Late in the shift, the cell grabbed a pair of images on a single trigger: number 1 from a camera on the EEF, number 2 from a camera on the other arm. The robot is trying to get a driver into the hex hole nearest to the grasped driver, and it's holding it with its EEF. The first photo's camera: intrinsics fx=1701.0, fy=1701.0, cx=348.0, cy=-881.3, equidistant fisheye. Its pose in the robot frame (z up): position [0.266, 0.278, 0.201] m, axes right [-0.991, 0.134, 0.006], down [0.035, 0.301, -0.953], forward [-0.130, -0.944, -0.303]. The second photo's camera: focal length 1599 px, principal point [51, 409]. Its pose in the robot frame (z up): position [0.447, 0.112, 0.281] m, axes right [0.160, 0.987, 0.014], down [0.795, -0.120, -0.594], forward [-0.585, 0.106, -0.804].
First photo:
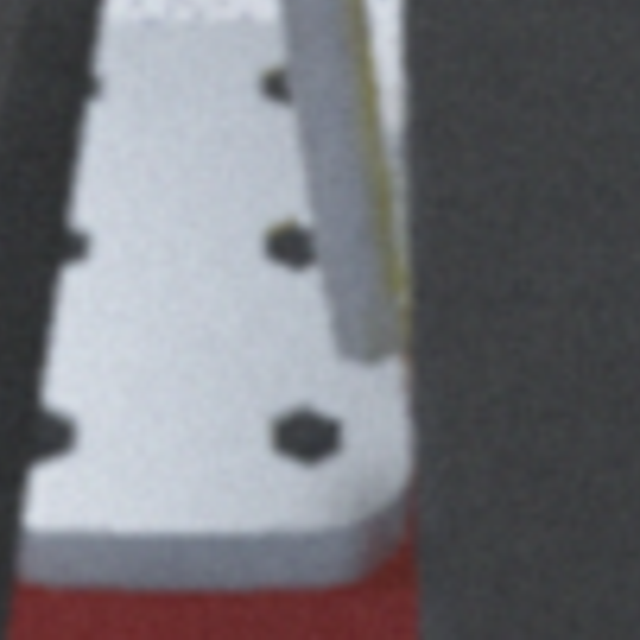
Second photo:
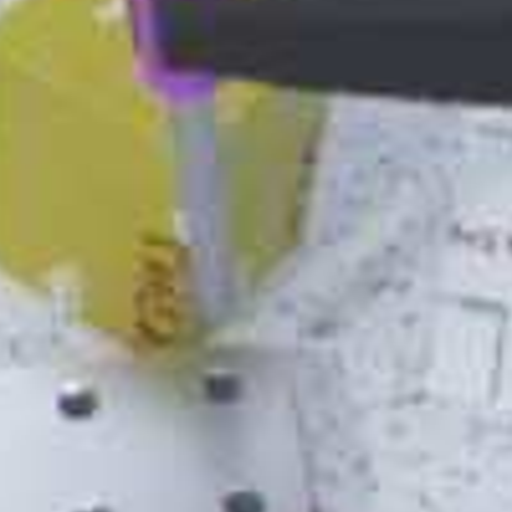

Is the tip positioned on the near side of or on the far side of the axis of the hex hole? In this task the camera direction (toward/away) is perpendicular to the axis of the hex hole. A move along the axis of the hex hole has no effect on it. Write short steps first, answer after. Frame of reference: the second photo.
The second photo: tip at [215, 308], hex hole at [222, 385]
The first photo: tip at [370, 343], hex hole at [308, 433]
Let g be the gap along the axis, d the offset away from the second photo's camera, and s the offset to the right in the second photo
s ≈ -1.3 mm
In the second photo it looks 15.4 mm out along the axis: 0.6 g + 0.8 d = 15.4
In the first photo it looks 6.6 mm across the axis (right is positive): 0.99 d - 0.13 s = 6.6
Solving: g = 17.0 mm, d = 6.5 mm
=> Far side
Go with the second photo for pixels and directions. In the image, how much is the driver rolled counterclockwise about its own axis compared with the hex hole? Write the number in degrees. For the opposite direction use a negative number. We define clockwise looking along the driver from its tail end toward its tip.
-3
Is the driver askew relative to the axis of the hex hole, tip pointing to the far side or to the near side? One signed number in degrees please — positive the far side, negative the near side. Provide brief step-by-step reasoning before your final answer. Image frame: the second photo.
If it were straight, the driver would be seen about 39° from end-on
It's seen about 34° from end-on
Its tail end leans 39 - 34 = 5° to the near side, so its tip points to the far side
=> 5
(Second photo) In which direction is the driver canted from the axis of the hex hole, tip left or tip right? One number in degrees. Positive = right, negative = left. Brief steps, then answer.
Tip at [215, 308]
50 mm back along its center line: [197, 146]
If it were straight, that would be at [215, 124]
The difference has a component of 18.0 px left
At about 5.82 px/mm, that's 18.0 / 5.82 = 3.1 mm
Its tail end leans asin(3.1 / 50) = 4° that way, so its tip points right
=> 4
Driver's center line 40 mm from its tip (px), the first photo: [332, 69]
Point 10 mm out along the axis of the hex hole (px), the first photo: [306, 385]
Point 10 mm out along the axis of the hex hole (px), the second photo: [222, 355]
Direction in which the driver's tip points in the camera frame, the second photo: [0.15, 0.50, 0.85]
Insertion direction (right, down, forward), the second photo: [0.08, 0.59, 0.81]
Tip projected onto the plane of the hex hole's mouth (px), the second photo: [215, 360]
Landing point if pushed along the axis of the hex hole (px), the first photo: [368, 428]
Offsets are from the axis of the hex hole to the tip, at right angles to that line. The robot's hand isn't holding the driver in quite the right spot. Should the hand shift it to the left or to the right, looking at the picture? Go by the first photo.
It should shift it to the left.
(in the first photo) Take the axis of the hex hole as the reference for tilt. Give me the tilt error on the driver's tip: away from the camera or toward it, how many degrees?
Toward the camera, 4°
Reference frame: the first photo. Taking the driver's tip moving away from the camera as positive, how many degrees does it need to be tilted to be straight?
4°
